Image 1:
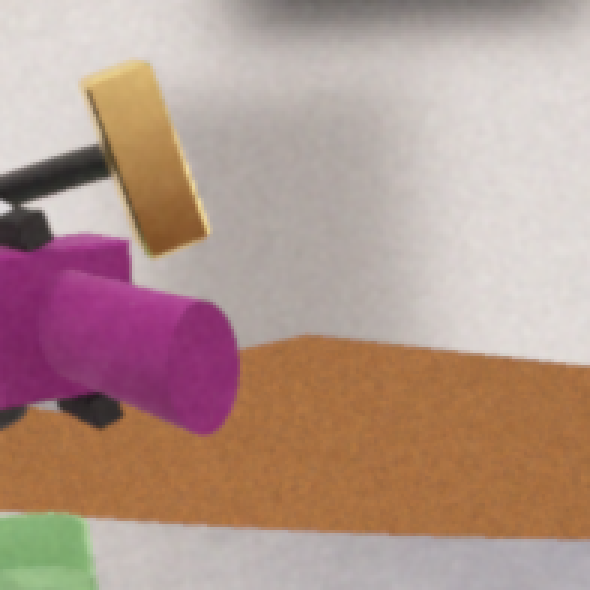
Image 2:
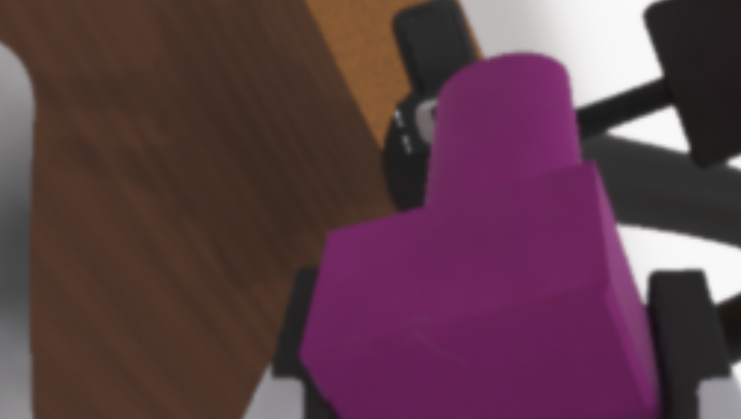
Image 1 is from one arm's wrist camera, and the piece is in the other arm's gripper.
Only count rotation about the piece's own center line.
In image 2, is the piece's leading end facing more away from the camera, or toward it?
away
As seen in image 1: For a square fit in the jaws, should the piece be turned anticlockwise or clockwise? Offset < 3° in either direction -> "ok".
anticlockwise
